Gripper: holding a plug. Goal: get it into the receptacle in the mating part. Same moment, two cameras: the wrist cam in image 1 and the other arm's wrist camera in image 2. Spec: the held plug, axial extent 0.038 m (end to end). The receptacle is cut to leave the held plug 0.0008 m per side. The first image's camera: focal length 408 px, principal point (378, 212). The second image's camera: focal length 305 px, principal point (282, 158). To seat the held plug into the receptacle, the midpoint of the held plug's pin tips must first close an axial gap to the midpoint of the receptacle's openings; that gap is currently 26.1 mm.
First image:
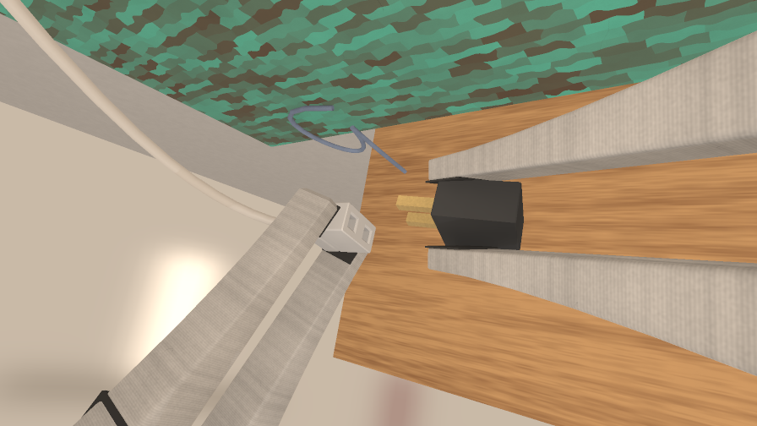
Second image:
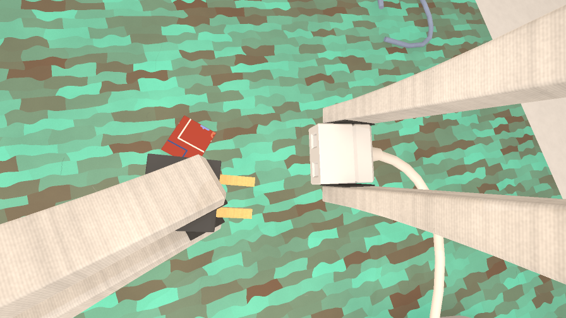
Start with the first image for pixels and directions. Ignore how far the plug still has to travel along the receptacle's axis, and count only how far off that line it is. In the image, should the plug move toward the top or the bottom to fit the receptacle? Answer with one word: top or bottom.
bottom
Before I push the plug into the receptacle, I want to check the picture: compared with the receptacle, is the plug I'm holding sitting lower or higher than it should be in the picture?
higher
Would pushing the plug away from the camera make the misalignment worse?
No
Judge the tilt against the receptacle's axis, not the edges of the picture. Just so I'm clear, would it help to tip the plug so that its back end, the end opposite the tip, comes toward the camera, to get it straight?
Yes
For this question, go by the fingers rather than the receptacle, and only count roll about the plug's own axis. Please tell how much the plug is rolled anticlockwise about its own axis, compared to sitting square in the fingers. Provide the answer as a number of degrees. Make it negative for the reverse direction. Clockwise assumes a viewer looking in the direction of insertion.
-25
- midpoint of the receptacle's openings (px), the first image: (360, 228)
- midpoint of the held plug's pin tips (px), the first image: (403, 211)
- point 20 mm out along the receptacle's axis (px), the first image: (405, 229)
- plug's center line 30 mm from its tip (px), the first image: (493, 219)
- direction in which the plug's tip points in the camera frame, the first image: [-0.91, -0.09, 0.40]
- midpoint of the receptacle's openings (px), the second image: (314, 154)
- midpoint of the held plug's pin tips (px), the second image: (252, 197)
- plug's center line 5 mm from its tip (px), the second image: (239, 196)
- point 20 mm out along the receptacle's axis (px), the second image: (266, 155)
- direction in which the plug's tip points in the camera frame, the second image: [0.95, 0.10, 0.29]
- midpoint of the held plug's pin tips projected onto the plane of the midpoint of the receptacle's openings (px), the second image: (316, 194)
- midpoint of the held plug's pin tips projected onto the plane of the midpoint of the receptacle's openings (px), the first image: (339, 211)
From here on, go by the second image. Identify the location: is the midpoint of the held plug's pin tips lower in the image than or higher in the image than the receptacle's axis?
lower
